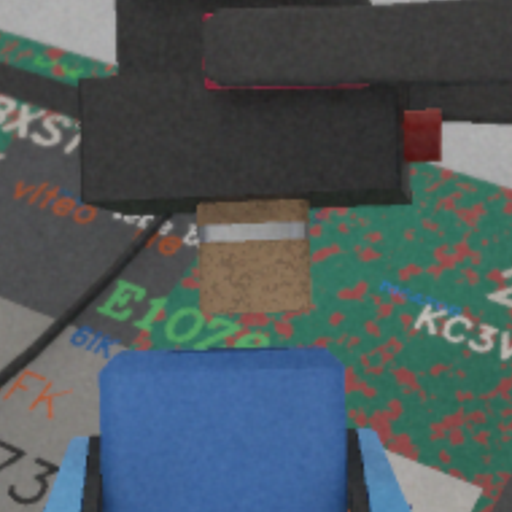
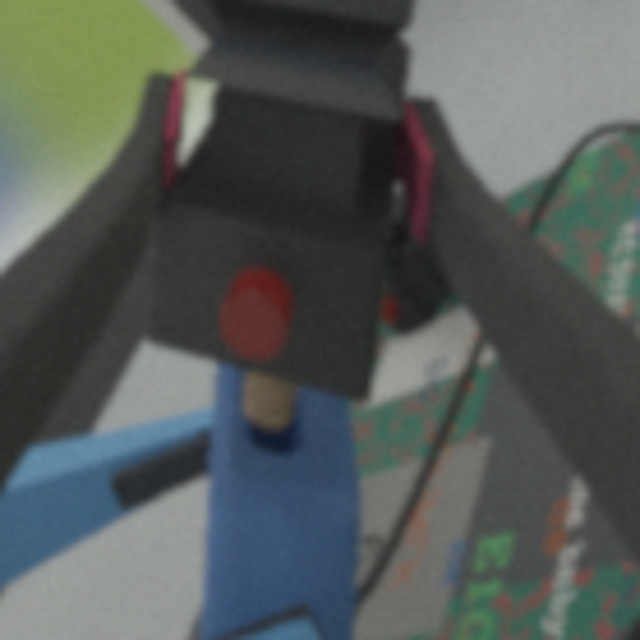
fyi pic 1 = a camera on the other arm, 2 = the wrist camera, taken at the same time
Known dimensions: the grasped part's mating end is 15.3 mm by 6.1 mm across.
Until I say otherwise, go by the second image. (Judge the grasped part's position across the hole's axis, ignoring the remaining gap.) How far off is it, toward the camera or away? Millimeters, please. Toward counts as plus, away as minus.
+3.8 mm
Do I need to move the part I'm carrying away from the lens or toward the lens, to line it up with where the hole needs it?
I need to move it away from the lens.
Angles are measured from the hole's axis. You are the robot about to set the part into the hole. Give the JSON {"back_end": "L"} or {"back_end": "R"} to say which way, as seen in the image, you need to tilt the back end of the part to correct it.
{"back_end": "L"}
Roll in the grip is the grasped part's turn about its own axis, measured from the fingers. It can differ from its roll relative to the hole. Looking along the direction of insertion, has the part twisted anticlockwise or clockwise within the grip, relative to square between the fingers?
clockwise
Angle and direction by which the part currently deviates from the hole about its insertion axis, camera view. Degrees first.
11° clockwise
